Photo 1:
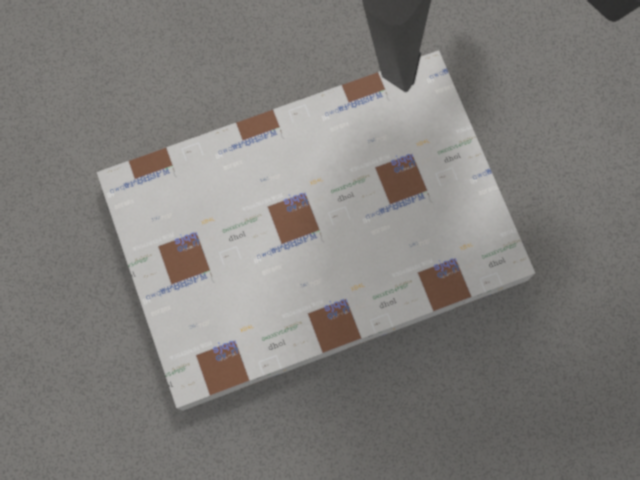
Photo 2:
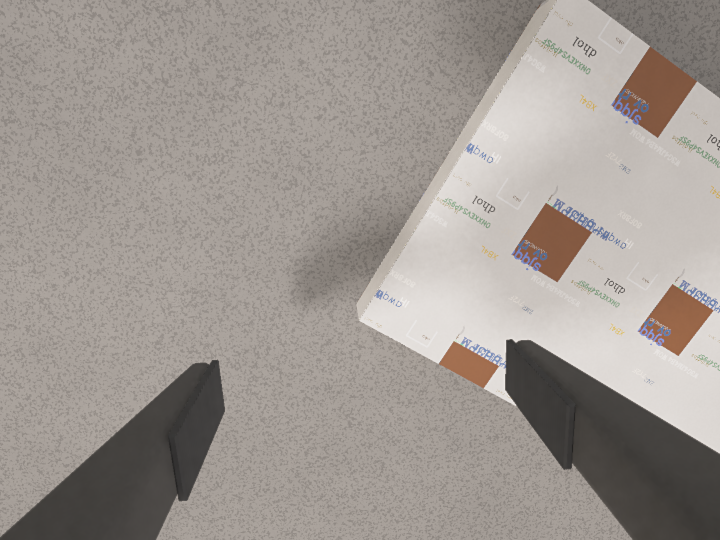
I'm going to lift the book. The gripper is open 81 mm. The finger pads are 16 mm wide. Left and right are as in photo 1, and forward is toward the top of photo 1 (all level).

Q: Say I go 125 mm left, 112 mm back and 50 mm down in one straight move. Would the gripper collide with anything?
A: Yes
